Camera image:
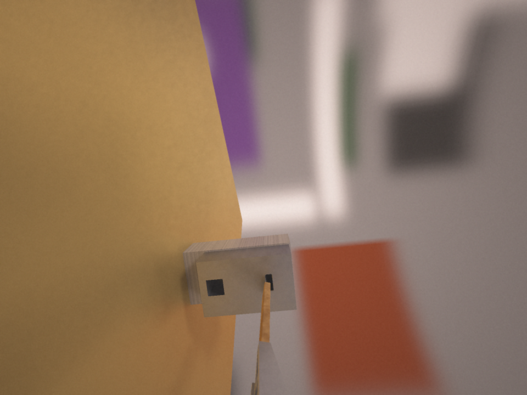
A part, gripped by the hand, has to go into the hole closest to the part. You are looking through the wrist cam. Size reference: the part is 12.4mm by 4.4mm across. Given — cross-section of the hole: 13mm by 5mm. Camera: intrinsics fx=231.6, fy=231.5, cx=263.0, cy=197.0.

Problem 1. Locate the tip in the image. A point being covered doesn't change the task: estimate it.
x=266, y=289

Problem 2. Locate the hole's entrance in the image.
x=269, y=282

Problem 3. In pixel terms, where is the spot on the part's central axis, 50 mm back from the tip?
x=264, y=338

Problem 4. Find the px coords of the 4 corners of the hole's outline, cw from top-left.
x=265, y=275, x=271, y=274, x=273, y=290, x=267, y=291

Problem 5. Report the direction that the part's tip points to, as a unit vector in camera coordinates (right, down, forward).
[0.04, -0.13, 0.99]

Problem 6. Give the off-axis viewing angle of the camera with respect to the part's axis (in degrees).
29°

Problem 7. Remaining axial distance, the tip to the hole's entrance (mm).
3 mm

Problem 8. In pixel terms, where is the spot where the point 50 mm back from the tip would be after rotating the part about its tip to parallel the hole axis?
x=264, y=336

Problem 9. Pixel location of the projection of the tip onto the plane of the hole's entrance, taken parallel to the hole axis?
x=266, y=287

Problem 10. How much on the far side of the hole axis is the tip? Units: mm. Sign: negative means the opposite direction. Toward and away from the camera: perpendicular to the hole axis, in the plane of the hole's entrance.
4

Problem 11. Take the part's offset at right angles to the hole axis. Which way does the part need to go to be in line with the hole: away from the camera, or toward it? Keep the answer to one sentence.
It needs to go toward the camera.

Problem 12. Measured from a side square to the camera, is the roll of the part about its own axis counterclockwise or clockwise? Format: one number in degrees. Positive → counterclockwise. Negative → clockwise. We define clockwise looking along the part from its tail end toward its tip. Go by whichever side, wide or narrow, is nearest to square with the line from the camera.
-7

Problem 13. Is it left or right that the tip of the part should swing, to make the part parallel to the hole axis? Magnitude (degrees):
Left, 1°

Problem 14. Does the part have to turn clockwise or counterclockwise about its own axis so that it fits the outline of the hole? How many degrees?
Counterclockwise, 15°

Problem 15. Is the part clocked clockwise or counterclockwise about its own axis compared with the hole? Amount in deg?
Clockwise, 15°

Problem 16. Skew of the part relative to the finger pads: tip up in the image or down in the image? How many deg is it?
Up, 9°

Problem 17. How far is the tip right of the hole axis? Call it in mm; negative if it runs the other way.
-2

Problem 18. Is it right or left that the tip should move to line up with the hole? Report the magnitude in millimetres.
Right, 2 mm

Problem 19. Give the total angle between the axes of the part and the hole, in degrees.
1°
